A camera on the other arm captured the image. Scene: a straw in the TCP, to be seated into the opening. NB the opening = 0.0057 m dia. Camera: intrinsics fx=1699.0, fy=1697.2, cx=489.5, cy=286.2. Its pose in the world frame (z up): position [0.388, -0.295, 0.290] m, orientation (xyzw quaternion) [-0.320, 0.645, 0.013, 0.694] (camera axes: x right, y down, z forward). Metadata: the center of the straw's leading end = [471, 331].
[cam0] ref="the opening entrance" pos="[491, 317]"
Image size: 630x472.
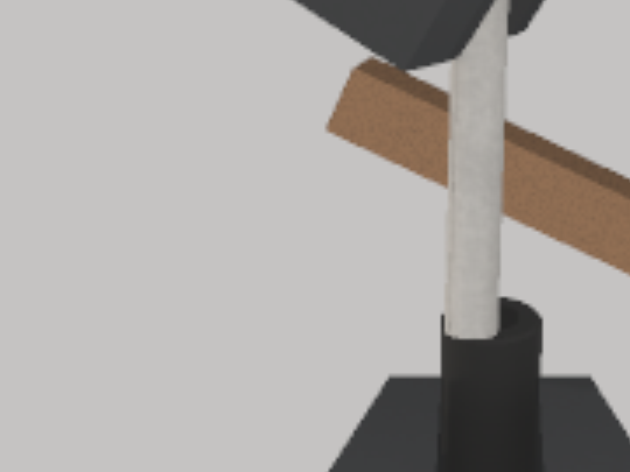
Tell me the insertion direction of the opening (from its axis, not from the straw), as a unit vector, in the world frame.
[0.00, 0.92, -0.39]
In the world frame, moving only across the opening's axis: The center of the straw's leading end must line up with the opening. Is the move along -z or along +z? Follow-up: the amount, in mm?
1 mm -z
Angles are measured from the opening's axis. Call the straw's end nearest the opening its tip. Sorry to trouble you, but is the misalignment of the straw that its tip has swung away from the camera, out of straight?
No
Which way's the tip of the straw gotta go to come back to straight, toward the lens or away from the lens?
Away
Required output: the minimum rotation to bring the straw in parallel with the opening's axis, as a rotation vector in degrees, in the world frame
[0, -4, -10]
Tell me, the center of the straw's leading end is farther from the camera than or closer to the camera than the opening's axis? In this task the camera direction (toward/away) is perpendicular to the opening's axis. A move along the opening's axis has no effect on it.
Closer
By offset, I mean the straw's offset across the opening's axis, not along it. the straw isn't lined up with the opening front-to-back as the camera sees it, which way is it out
forward, toward the camera
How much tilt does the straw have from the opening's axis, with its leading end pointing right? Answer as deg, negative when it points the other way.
-1
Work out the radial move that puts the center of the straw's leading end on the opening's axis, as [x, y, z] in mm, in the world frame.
[7.9, -0.2, -0.5]
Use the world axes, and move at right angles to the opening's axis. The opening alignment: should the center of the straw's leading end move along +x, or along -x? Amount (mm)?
8 mm +x
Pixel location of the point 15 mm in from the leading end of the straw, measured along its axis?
[475, 173]
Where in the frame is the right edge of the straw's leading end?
[497, 332]
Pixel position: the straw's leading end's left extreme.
[444, 330]
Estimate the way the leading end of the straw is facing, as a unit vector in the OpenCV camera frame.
[-0.03, 0.96, 0.26]
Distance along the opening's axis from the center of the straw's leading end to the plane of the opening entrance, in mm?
2 mm
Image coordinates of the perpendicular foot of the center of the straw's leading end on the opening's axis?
[491, 295]
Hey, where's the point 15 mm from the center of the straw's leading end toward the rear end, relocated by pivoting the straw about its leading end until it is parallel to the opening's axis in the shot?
[471, 182]
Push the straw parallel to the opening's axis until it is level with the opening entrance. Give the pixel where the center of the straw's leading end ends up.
[470, 354]
